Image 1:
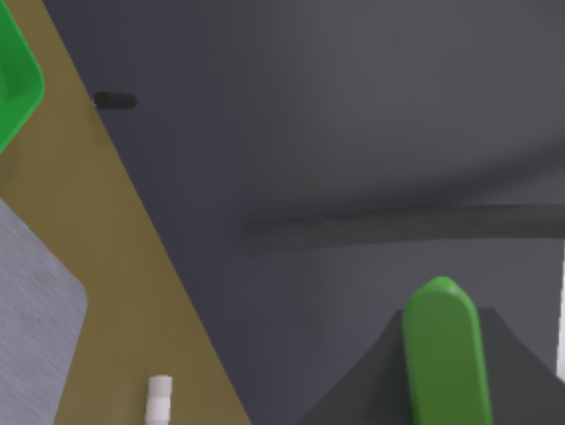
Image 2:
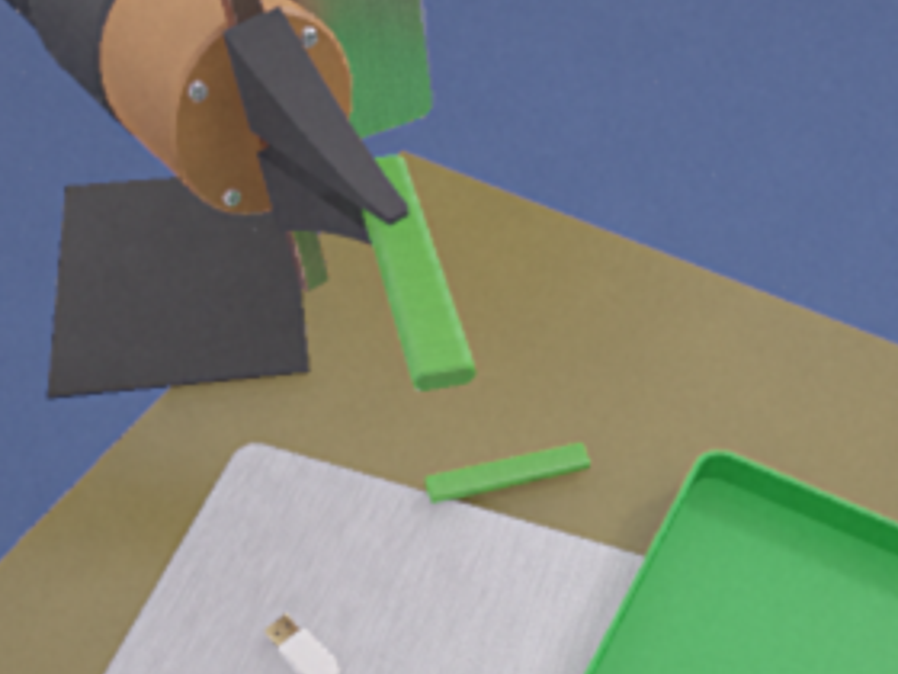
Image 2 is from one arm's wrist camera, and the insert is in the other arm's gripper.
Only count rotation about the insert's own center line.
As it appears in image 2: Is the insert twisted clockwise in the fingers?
Yes
